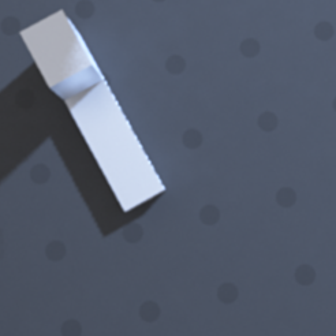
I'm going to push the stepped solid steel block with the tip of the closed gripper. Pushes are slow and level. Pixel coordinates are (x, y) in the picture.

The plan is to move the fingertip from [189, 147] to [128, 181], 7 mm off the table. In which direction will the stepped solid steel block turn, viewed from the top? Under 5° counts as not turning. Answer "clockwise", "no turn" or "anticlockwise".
clockwise
